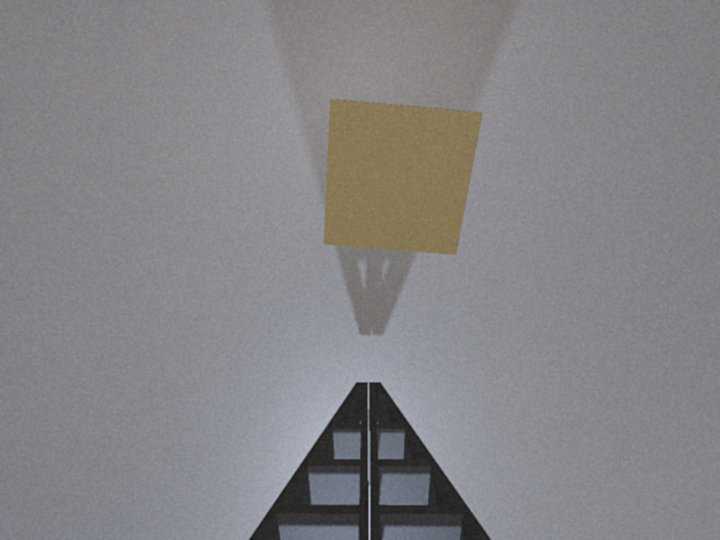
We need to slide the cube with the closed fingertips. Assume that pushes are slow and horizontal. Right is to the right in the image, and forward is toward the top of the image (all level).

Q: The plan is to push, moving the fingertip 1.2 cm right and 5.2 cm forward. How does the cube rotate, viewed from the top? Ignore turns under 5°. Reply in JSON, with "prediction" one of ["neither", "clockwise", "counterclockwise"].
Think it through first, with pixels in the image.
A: The push goes from (368, 399) to (433, 186).
In the image, it goes mostly up.
The center of mass is at (393, 171).
The push's line passes right of the center of mass.
Pushing up, right of the center of mass, turns it counterclockwise.
Answer: {"prediction": "counterclockwise"}
